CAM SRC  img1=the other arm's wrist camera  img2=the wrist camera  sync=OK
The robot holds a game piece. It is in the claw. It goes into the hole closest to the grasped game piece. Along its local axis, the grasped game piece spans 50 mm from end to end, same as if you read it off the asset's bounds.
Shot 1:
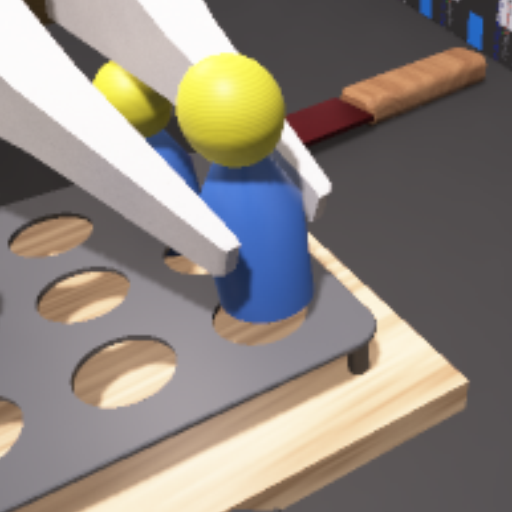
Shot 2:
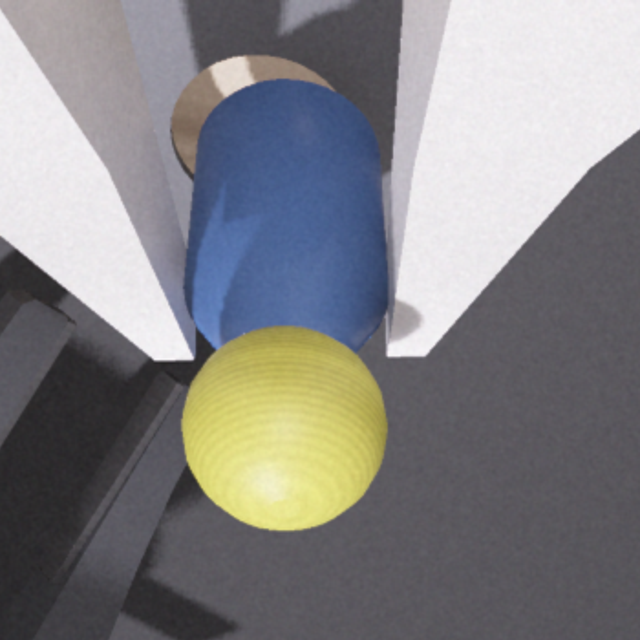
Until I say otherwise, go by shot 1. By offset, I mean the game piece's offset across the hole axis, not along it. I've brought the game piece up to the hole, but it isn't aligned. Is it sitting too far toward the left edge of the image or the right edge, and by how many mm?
The right edge, 2.6 mm
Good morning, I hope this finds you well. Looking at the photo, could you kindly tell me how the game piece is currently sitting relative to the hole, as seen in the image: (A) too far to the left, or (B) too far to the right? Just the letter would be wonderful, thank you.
B
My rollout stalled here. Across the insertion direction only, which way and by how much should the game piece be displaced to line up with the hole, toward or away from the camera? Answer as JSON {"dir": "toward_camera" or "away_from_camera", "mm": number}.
{"dir": "toward_camera", "mm": 1.6}
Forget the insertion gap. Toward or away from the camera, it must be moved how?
Toward the camera
